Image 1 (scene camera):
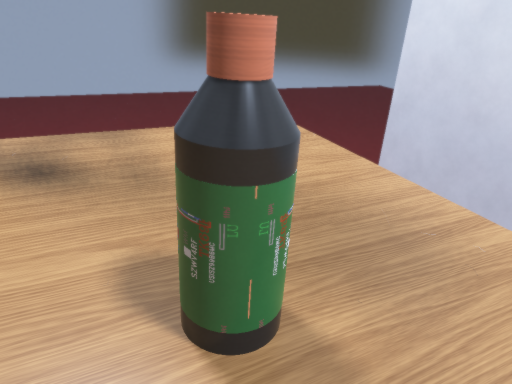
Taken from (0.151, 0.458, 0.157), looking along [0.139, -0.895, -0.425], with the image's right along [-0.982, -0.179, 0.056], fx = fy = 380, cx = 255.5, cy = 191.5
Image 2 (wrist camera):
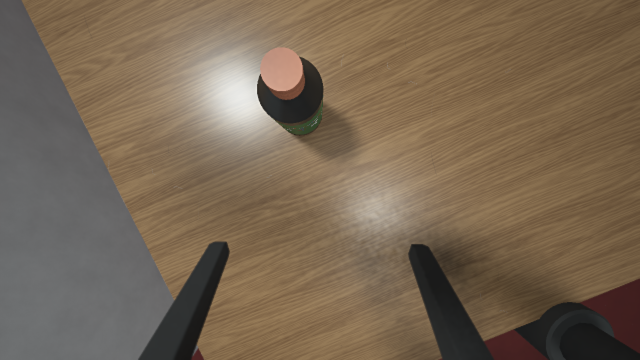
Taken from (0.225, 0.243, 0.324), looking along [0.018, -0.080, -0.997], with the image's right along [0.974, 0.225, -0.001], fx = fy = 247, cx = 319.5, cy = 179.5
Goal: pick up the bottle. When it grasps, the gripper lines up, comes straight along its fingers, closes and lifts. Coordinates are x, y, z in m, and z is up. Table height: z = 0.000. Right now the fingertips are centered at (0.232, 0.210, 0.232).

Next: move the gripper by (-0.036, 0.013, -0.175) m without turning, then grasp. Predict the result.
The fingers miss it, and close on air.
